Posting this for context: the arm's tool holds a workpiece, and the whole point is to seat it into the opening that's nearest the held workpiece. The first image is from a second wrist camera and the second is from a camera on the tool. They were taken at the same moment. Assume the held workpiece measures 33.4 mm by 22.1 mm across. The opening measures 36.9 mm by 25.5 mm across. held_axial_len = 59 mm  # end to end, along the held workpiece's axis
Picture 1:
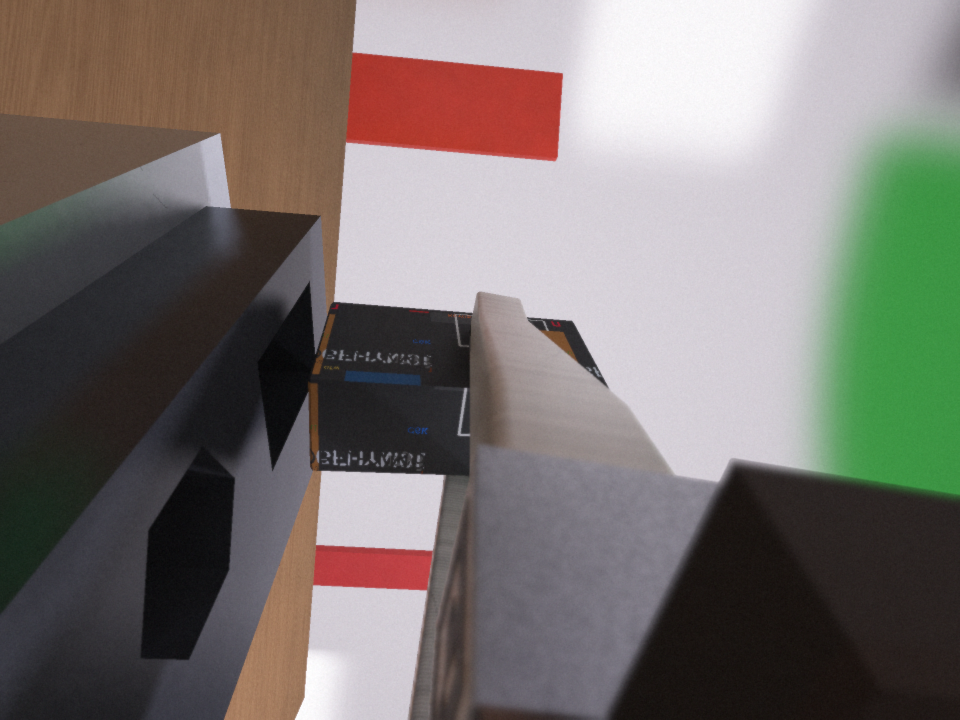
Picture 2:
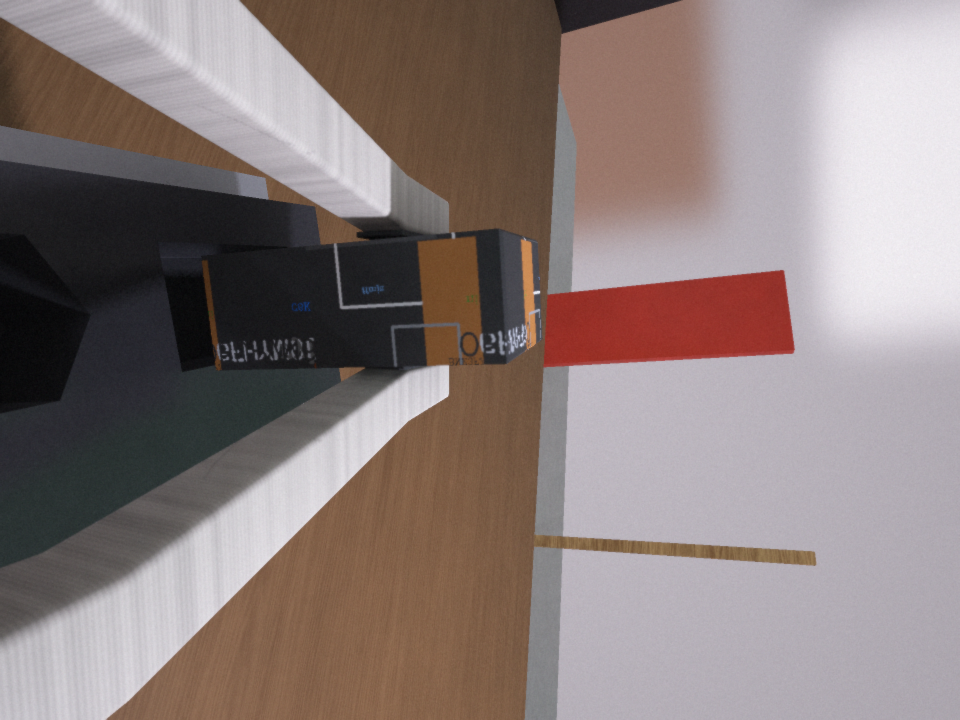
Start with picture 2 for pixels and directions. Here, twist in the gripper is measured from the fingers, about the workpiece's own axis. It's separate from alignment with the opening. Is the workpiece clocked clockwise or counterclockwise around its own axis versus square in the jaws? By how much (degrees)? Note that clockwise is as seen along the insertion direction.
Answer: Counterclockwise, 3 degrees

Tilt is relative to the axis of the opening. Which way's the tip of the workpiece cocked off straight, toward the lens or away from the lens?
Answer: Toward

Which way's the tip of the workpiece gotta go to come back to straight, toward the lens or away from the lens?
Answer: Away

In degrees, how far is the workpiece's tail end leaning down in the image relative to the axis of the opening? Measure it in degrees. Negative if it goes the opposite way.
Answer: 3
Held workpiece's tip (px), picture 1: (321, 379)
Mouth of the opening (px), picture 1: (292, 368)
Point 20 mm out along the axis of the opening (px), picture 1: (385, 375)
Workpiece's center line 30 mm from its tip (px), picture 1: (457, 387)
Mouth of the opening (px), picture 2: (241, 301)
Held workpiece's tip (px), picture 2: (262, 308)
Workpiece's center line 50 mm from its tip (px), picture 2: (479, 296)
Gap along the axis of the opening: 6 mm
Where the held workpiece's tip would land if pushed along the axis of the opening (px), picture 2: (241, 311)
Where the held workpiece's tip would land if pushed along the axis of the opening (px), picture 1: (292, 378)
